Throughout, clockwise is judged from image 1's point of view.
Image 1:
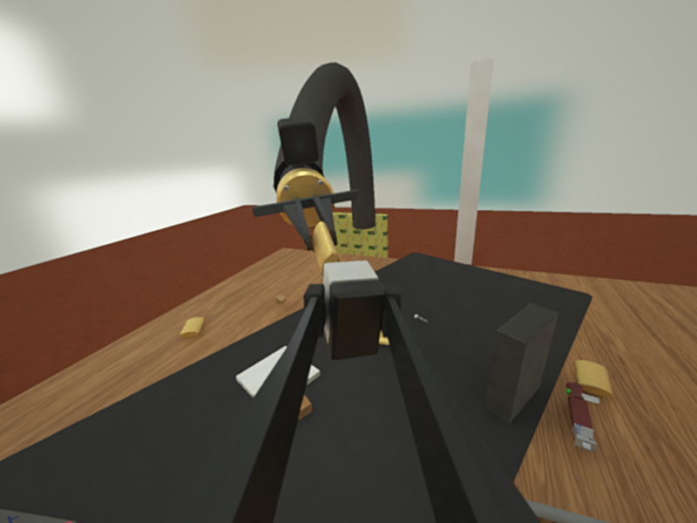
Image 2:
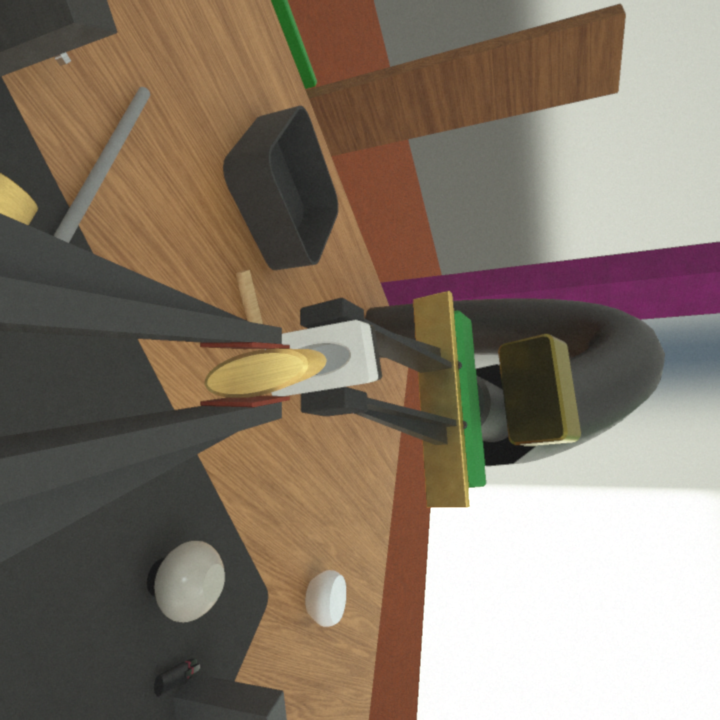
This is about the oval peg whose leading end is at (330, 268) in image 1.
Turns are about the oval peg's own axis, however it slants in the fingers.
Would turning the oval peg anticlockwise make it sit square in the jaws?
yes
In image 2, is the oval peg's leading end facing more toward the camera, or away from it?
away
